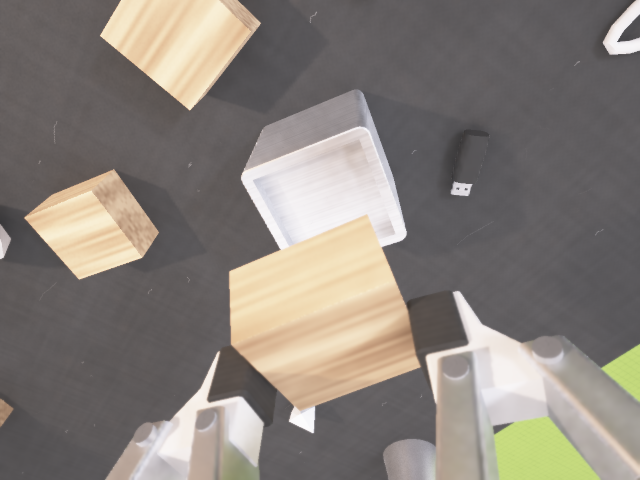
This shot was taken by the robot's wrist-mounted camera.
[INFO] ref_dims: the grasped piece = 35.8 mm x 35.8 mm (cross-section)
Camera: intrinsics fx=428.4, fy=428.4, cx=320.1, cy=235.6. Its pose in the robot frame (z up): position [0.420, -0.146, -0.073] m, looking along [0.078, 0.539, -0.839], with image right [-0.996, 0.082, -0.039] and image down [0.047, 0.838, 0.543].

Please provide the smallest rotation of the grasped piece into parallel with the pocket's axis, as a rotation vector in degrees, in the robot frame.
[10, 12, 0]

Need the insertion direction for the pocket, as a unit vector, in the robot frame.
[0.00, 0.00, -1.00]

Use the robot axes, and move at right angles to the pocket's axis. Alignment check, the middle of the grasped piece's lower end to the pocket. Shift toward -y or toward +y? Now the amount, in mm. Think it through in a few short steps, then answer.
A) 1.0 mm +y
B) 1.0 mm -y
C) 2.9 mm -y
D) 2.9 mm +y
Move to the right ≈ -0.5 mm, along [-0.99, 0.12, 0.00]
Move away from the viewer ≈ -0.9 mm, along [0.12, 0.99, 0.00]
y: -0.5 × 0.12 + -0.9 × 0.99 = -1.0 mm
=> B

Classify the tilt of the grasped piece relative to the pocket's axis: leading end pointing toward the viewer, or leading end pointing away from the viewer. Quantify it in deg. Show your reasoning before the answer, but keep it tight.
If it were straight, the grasped piece would be seen about 40° from end-on
It's seen about 49° from end-on
Its rear end leans 49 - 40 = 9° away from the viewer, so its leading end points toward the viewer
=> 9 degrees toward

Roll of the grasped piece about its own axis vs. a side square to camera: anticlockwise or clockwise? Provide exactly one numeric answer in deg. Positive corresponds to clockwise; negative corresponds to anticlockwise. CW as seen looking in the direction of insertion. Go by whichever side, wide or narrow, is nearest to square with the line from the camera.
-12

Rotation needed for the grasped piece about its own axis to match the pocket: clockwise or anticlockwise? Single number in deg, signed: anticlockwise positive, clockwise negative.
1

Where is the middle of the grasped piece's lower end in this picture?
[323, 286]

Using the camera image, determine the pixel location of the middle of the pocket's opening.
[326, 207]

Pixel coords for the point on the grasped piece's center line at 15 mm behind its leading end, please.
[335, 333]

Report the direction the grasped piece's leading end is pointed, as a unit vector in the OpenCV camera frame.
[-0.18, -0.65, 0.74]

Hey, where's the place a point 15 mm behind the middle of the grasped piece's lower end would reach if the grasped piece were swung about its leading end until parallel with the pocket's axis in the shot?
[321, 327]

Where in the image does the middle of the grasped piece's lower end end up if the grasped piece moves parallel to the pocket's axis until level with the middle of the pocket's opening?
[327, 210]
